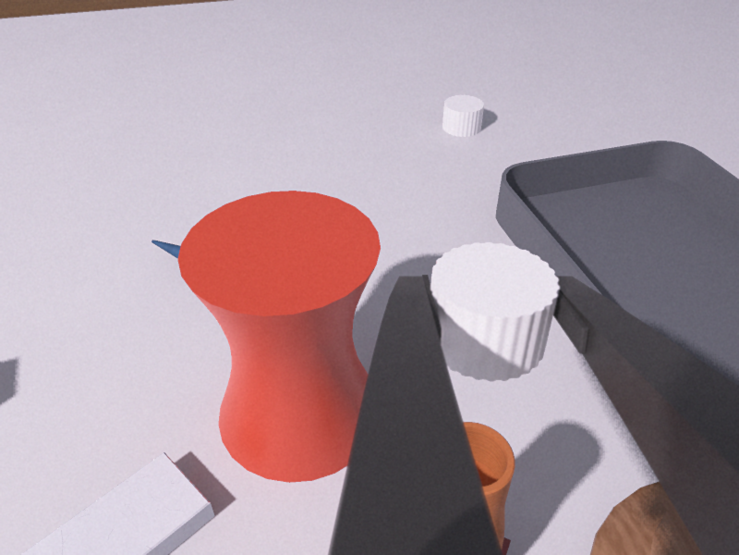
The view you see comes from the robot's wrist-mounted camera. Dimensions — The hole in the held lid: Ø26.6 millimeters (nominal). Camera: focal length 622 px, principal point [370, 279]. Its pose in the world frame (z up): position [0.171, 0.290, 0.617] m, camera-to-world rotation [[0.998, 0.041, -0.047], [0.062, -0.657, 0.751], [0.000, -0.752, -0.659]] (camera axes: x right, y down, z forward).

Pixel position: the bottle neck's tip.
[472, 455]
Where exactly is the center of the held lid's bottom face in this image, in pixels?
[485, 338]
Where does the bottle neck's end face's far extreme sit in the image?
[478, 423]
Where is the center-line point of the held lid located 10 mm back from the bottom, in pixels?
[490, 309]
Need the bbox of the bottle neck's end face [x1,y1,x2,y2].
[432, 422, 513, 492]
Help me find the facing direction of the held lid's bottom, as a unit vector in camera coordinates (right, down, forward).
[0.00, 0.80, 0.60]
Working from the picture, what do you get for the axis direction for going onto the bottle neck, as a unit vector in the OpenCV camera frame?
[0.00, 0.75, 0.66]
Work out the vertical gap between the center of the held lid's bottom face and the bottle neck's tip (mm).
40.3
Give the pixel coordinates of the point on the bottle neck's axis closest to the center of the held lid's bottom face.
[490, 363]
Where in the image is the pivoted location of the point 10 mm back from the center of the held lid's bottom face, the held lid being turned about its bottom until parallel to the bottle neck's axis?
[490, 311]
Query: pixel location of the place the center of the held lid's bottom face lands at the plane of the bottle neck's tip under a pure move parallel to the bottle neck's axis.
[469, 431]
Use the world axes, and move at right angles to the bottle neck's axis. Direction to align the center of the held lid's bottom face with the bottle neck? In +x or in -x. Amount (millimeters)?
0.5 mm +x
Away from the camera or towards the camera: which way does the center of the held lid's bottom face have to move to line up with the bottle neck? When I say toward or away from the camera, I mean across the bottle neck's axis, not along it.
towards
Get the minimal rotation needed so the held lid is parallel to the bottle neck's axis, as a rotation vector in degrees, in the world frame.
[4, 0, 0]
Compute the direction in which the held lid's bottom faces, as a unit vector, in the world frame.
[0.01, -0.07, -1.00]
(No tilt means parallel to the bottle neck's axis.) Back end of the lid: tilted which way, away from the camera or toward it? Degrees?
Away from the camera, 4°
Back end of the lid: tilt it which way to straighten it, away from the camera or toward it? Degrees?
Toward the camera, 4°
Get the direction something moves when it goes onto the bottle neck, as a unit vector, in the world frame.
[0.00, 0.00, -1.00]
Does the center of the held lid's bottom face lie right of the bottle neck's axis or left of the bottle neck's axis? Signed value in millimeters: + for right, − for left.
-2.2
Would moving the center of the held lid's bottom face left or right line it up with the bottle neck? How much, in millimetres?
2.2 mm right
